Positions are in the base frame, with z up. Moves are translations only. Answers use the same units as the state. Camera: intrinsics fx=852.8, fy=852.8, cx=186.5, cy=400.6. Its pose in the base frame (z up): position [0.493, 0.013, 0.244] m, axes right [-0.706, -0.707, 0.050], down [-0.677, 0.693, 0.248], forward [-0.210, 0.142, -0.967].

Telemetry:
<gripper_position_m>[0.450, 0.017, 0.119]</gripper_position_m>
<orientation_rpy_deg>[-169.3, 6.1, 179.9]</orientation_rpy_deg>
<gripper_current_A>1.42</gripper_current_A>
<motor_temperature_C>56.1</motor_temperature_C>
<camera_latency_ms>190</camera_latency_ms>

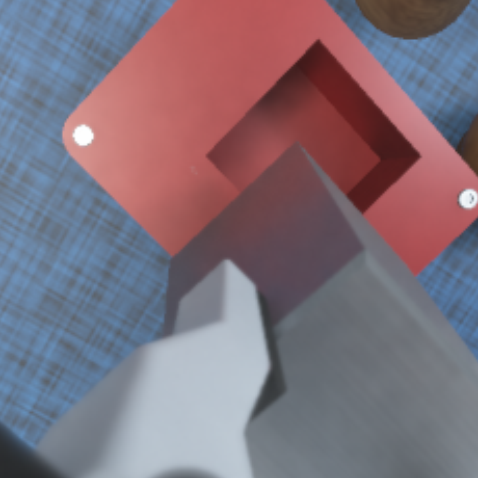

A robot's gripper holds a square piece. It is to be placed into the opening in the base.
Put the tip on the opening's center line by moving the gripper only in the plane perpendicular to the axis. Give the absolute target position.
[0.460, -0.007, 0.119]

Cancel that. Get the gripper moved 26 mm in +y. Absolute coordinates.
[0.450, 0.043, 0.119]
